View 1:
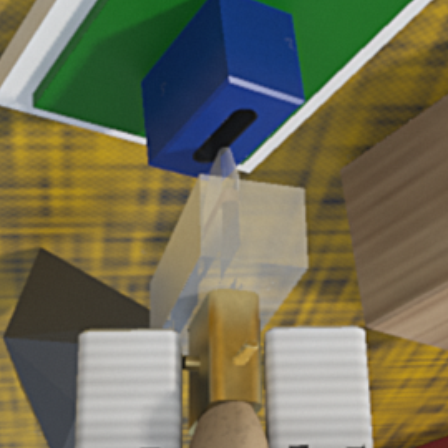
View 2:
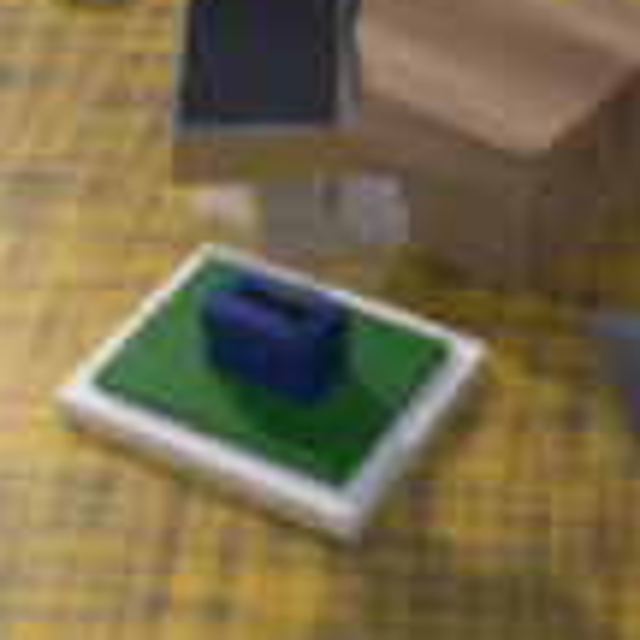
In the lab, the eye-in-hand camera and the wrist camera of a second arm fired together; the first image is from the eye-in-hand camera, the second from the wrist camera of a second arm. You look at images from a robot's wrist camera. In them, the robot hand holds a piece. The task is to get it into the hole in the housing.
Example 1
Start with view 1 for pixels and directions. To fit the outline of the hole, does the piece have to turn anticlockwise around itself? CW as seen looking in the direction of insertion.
No
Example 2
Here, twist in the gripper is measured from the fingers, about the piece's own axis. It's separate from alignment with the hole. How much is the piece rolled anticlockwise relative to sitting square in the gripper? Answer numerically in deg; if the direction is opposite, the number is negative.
-15
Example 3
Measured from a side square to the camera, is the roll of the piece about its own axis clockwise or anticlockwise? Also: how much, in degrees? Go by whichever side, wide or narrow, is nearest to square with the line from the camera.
15 degrees clockwise
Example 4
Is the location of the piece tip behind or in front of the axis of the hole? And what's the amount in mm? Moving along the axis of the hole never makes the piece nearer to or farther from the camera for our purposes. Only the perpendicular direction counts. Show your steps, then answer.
View 1: tip at (219, 161), hole at (224, 136)
View 2: tip at (298, 299), hole at (273, 301)
Let g be the gap along the axis, d the offset away from view 1's camera, and s the offset to the right in view 1
s ≈ -0.8 mm
In view 1 it looks 2.7 mm out along the axis: 0.82 g + 0.57 d = 2.7
In view 2 it looks 3.6 mm across the axis (right is positive): 1.0 d + 0.02 s = 3.6
Solving: g = 0.8 mm, d = 3.6 mm
Final answer: 3.6 mm behind
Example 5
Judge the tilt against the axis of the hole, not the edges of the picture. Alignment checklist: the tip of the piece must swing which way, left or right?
left
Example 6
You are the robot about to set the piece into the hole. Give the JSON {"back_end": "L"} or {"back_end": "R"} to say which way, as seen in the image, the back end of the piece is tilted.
{"back_end": "L"}
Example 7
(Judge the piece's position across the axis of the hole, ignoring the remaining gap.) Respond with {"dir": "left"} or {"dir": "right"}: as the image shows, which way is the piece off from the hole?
{"dir": "left"}
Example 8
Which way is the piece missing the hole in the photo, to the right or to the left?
It's missing it to the left.
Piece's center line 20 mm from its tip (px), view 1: (222, 315)
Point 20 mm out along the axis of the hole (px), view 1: (242, 292)
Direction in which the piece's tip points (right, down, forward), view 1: [-0.03, -0.93, 0.36]
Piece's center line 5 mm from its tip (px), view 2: (297, 274)
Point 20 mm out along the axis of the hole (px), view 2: (264, 189)
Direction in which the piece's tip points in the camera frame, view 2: [-0.08, 0.51, 0.86]
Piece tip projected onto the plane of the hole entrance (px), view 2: (298, 303)
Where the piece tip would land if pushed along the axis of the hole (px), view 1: (219, 155)
